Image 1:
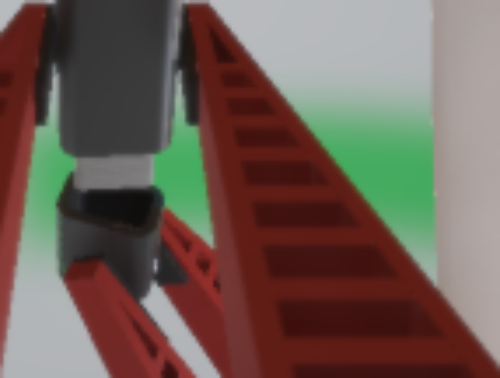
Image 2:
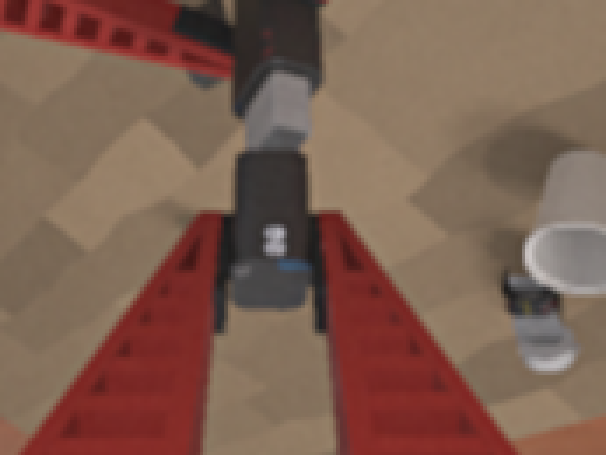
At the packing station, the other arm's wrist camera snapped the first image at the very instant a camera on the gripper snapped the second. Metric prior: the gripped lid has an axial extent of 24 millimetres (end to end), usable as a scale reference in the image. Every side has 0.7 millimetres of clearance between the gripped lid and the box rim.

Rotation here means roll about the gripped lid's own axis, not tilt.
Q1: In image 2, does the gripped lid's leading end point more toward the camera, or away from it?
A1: away
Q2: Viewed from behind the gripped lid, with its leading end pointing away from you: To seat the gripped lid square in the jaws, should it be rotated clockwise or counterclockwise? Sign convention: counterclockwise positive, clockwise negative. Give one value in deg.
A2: 1.4
